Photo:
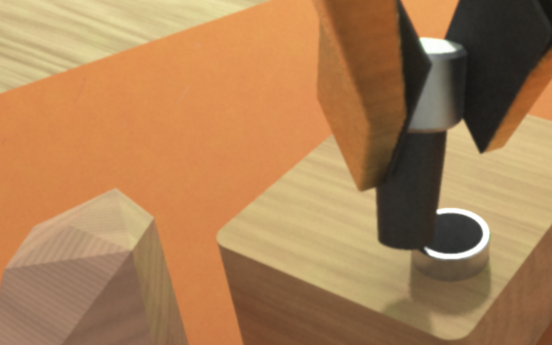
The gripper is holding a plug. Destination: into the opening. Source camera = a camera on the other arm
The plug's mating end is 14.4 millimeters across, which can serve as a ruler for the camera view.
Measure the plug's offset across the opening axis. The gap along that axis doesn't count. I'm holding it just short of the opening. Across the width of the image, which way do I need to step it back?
To the right.

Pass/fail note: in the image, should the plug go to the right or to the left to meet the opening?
To the right

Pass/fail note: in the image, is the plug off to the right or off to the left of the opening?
Off to the left

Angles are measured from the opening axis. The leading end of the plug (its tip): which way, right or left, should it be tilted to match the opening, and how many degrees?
Right, 4°

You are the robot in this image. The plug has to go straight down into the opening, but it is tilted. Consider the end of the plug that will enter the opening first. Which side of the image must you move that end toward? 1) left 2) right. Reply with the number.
2

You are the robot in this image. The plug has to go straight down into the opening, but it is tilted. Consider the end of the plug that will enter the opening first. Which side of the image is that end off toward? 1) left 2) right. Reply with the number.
1

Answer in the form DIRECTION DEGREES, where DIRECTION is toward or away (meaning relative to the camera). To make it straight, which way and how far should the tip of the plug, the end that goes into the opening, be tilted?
away 19

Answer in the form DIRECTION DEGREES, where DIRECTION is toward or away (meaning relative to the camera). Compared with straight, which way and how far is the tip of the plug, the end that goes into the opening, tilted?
toward 19

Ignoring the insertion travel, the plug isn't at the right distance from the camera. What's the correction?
Move it farther from the camera.

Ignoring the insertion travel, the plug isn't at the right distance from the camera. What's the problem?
It's too close to the camera.
